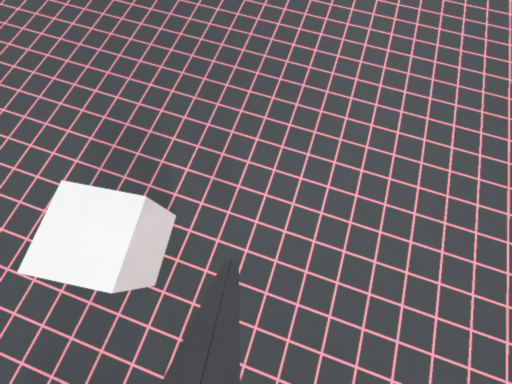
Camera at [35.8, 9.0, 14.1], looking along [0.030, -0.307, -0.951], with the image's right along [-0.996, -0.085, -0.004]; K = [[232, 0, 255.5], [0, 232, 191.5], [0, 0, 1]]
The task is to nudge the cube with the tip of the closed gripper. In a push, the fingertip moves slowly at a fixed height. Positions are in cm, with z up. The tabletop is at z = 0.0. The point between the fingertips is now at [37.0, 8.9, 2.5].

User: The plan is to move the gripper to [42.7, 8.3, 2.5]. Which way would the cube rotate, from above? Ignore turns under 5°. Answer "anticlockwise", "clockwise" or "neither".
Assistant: neither

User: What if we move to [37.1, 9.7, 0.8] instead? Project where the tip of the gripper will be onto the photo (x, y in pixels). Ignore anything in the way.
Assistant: [232, 278]
